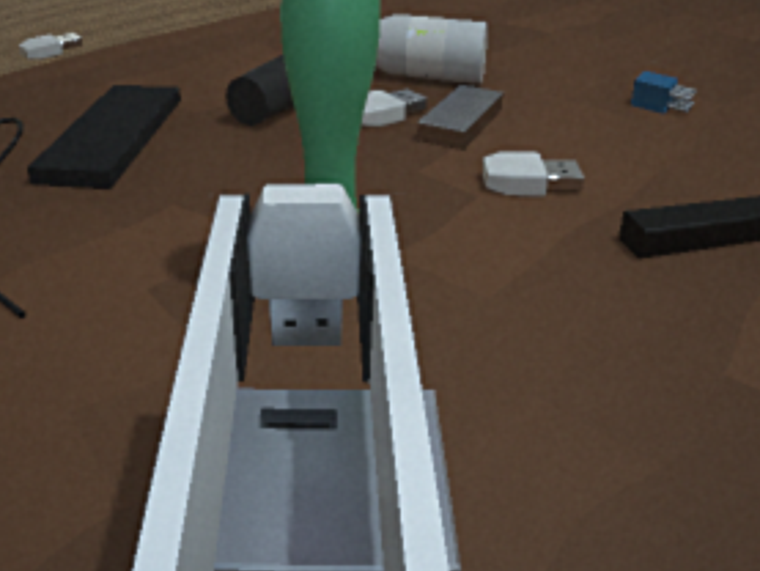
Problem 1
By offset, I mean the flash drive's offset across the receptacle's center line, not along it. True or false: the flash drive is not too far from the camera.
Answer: False

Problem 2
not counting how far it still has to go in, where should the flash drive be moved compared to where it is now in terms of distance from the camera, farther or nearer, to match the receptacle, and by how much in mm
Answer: nearer, 17 mm

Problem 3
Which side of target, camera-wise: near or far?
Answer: Far.

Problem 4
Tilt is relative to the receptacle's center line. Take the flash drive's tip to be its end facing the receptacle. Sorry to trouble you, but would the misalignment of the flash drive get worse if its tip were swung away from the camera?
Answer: Yes

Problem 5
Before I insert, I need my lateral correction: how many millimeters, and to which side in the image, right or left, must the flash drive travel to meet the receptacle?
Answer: 2 mm, left
